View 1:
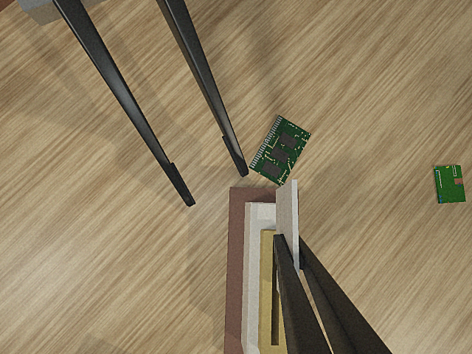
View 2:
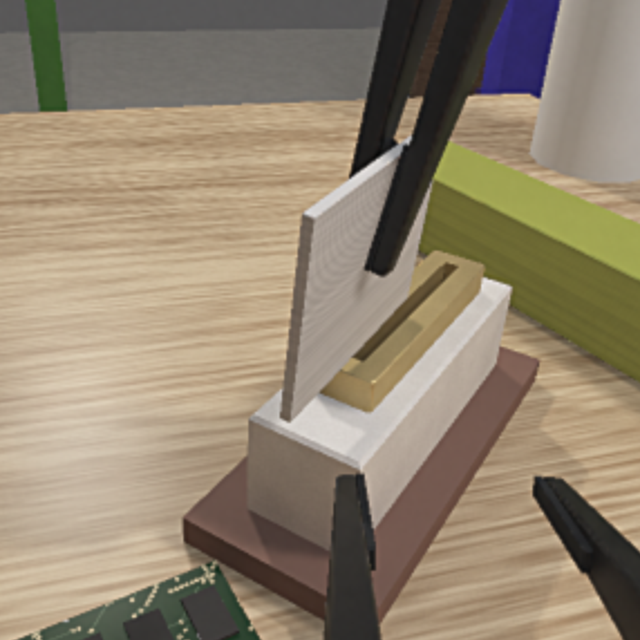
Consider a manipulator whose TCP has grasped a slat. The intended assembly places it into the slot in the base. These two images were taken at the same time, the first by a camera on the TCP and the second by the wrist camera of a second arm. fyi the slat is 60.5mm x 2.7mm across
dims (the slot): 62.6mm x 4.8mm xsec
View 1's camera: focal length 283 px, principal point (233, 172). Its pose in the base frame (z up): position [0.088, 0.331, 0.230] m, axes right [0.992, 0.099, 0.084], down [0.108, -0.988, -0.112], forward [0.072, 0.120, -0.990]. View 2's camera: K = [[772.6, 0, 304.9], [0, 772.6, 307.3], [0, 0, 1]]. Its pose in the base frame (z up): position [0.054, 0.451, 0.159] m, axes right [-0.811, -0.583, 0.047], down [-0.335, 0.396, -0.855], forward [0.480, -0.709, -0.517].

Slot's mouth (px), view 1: (275, 292)
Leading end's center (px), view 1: (278, 238)
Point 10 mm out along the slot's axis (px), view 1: (279, 297)
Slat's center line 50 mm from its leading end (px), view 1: (295, 246)
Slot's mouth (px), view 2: (408, 306)
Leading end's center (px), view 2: (350, 351)
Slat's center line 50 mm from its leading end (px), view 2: (382, 165)
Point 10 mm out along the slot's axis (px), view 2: (413, 274)
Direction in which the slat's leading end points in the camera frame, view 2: [-0.10, 0.81, 0.59]
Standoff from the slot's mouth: 2.9 mm
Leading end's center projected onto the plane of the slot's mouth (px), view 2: (349, 361)
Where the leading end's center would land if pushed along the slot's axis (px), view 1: (277, 237)
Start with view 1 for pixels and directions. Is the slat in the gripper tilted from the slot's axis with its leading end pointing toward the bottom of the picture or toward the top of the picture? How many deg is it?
Down, 3°
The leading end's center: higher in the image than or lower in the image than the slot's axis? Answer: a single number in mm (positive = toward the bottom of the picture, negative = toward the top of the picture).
-33.0
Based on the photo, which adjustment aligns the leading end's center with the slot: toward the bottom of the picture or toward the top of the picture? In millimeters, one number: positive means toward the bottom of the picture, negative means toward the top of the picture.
33.0
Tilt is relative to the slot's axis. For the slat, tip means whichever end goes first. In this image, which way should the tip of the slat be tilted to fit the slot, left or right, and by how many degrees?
Left, 5 degrees
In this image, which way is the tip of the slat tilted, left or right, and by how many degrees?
Right, 5 degrees
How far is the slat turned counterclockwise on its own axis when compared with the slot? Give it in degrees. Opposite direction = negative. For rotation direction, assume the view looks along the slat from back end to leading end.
1
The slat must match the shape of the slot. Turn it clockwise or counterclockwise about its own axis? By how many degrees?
Clockwise, 1°
